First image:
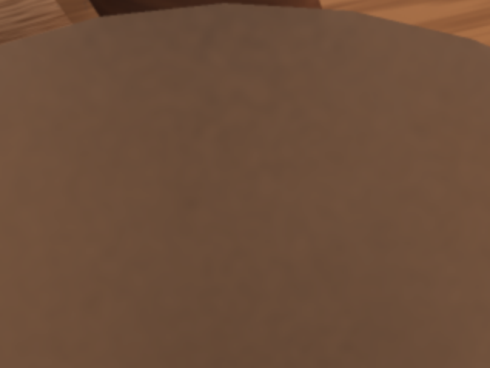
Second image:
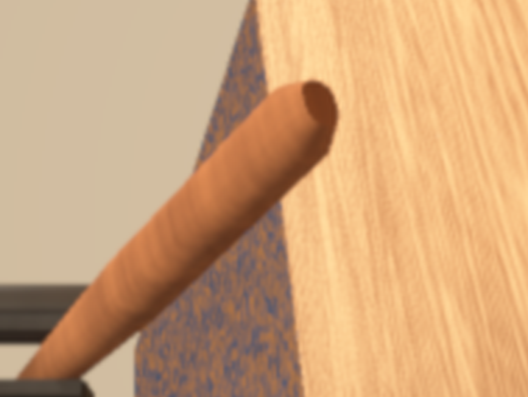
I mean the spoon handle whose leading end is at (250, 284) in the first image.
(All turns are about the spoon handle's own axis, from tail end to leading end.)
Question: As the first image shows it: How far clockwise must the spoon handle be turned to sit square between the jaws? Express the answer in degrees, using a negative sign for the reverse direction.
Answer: -20
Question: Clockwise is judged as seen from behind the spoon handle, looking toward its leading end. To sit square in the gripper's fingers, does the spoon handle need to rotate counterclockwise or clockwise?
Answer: counterclockwise
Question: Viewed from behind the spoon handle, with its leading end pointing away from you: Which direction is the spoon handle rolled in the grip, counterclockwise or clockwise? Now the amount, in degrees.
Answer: clockwise, 20°
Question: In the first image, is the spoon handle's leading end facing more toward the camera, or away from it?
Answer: away
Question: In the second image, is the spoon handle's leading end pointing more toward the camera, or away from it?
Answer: toward
